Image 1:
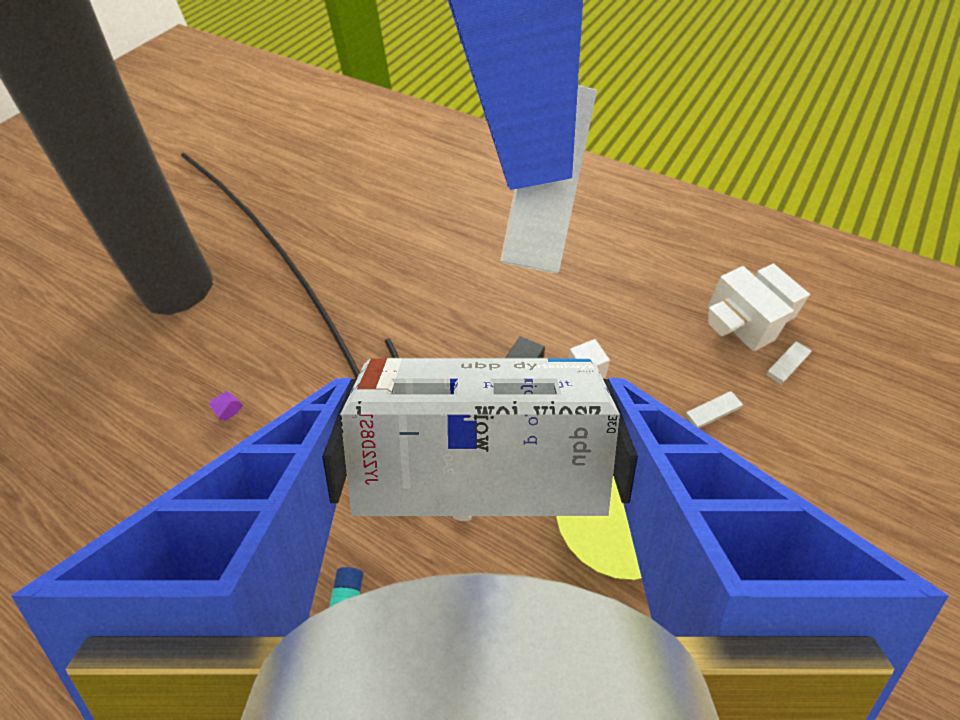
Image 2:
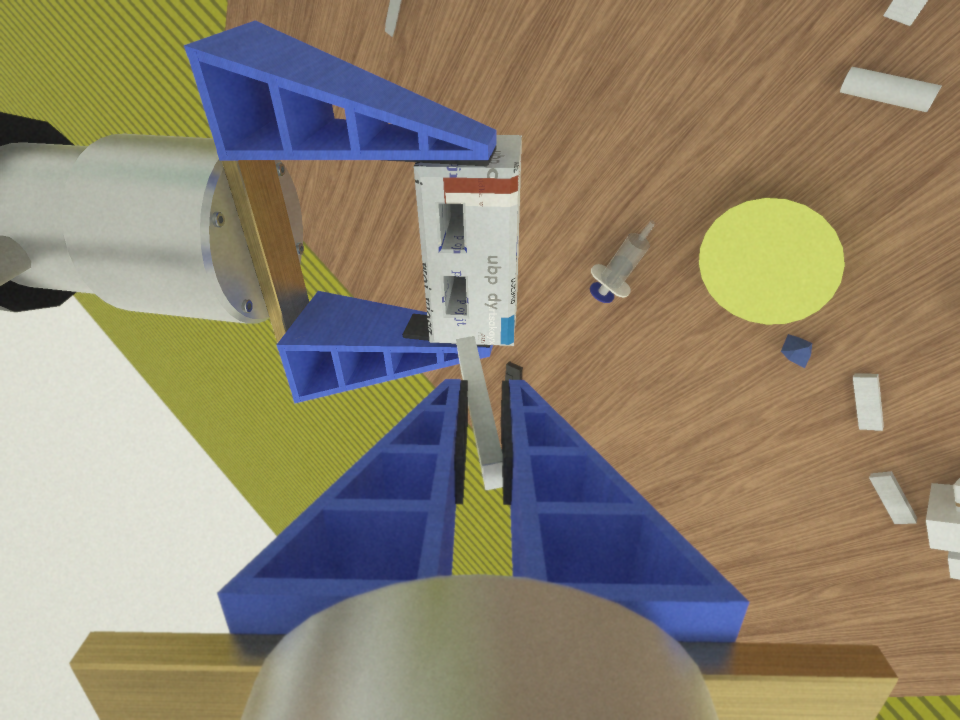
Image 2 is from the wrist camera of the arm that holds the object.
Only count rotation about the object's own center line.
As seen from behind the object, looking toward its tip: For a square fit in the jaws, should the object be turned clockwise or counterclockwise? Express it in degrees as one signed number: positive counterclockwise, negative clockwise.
-4
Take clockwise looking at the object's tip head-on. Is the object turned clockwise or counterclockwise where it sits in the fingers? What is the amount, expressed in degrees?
clockwise, 4°
